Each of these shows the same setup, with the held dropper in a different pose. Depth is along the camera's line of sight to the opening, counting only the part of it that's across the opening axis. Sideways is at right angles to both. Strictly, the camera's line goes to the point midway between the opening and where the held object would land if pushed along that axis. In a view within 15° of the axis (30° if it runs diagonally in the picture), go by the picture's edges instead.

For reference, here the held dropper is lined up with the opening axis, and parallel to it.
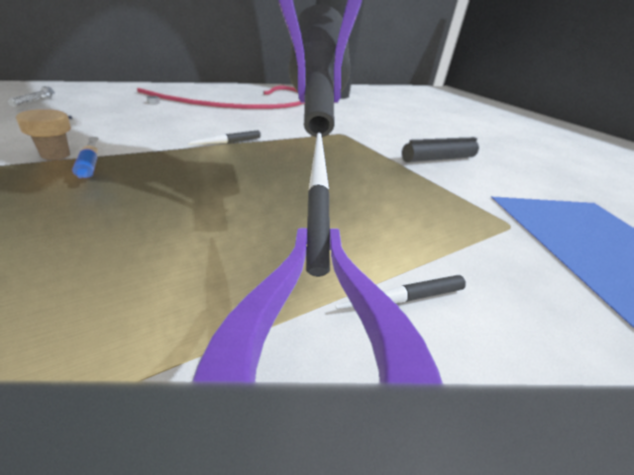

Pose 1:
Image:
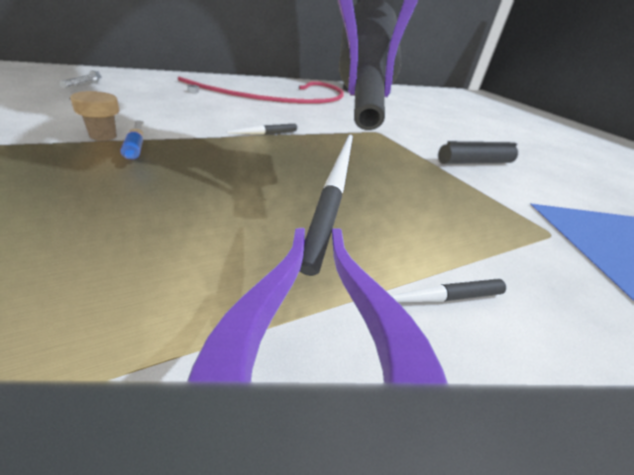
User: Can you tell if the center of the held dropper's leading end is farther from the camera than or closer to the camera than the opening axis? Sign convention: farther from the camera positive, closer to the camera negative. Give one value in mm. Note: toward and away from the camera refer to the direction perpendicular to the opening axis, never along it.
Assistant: 1.0
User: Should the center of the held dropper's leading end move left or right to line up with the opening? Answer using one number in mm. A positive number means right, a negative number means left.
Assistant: 9.1
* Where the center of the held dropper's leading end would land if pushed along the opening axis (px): [351, 119]
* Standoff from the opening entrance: 13.4 mm

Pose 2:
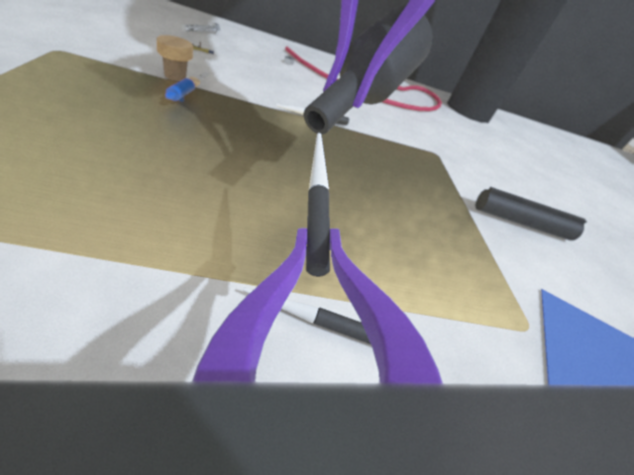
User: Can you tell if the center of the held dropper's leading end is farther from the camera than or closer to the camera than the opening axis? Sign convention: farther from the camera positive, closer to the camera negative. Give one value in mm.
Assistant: -1.1
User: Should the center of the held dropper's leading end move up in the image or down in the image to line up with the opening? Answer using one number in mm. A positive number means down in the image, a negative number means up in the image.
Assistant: -6.0
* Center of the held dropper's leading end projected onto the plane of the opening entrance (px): [324, 129]
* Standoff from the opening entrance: 5.2 mm

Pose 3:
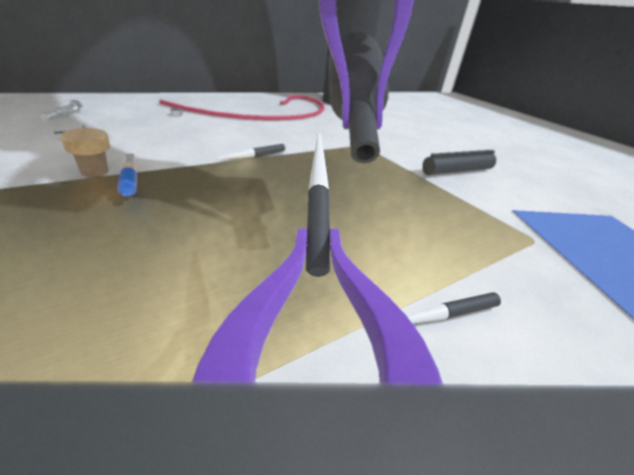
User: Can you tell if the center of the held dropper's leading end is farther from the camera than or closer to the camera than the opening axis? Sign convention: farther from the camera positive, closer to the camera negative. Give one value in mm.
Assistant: -17.5
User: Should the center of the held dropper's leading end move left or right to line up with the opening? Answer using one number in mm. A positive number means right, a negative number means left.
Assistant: 23.2
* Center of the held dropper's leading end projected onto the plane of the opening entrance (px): [319, 128]
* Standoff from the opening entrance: 4.6 mm

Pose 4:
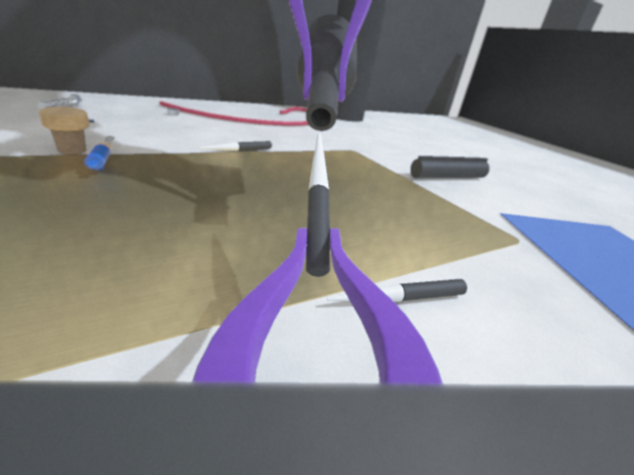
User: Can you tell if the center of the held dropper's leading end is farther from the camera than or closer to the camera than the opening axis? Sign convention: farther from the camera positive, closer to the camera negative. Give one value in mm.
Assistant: 2.2
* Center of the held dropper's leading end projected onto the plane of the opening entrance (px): [320, 121]
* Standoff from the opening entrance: 12.1 mm

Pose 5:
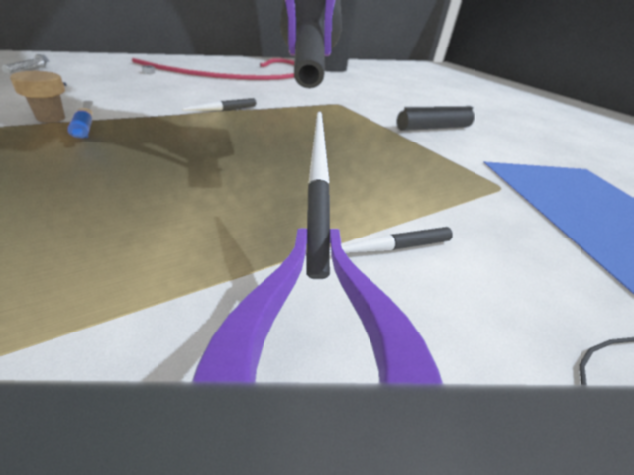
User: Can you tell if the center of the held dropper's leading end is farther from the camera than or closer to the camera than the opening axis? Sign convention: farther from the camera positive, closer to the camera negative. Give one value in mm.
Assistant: -0.7
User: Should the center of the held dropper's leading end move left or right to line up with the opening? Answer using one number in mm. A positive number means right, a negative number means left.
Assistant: -5.3
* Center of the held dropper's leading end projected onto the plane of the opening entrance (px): [319, 73]
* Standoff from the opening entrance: 32.1 mm

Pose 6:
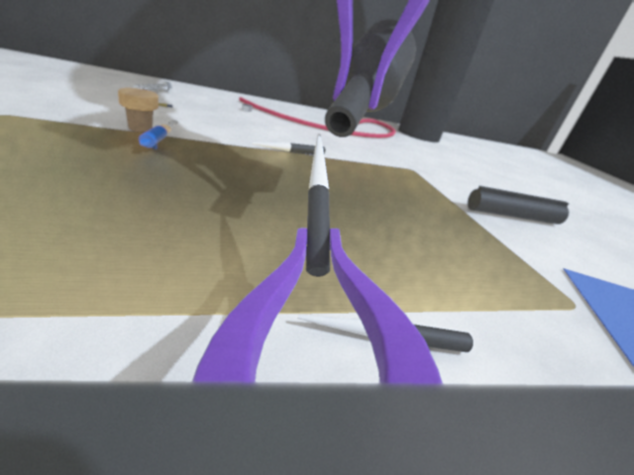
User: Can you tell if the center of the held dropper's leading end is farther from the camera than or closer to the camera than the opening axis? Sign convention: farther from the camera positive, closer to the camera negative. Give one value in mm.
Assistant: 11.4
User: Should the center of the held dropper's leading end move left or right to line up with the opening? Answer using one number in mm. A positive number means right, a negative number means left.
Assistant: 4.9
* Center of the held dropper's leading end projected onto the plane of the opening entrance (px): [320, 133]
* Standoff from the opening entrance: 1.6 mm

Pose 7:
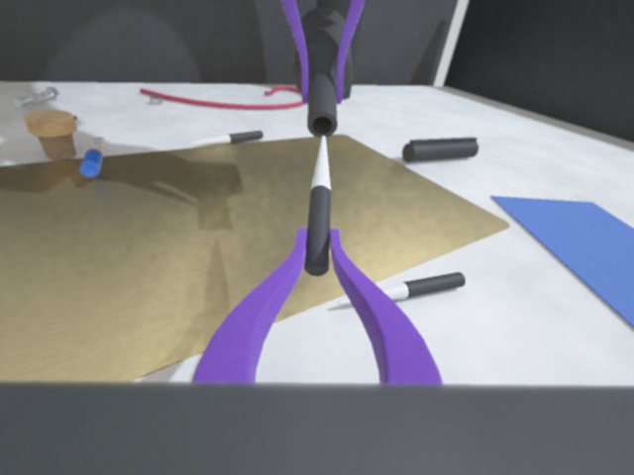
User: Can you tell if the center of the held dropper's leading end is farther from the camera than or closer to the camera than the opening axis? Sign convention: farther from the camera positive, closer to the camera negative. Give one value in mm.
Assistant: -1.3
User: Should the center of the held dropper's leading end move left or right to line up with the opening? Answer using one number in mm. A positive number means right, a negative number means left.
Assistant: -0.6
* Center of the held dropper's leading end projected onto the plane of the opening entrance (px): [323, 123]
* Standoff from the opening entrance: 11.2 mm
